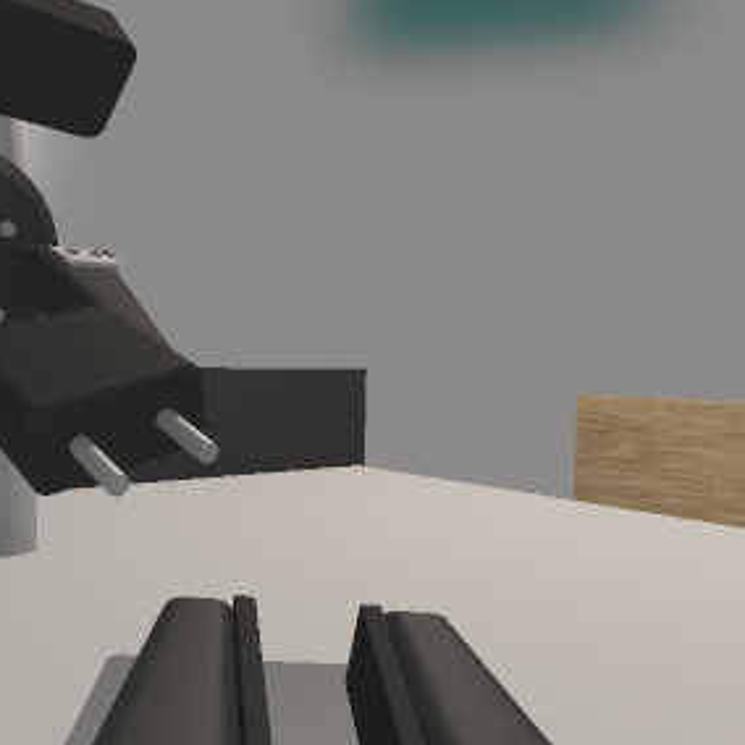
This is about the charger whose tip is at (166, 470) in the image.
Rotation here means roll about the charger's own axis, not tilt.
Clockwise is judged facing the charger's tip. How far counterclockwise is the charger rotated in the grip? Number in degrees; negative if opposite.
+16.2
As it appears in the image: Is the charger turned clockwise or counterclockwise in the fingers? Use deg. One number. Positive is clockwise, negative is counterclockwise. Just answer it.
-16.2
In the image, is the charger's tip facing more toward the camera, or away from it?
Toward
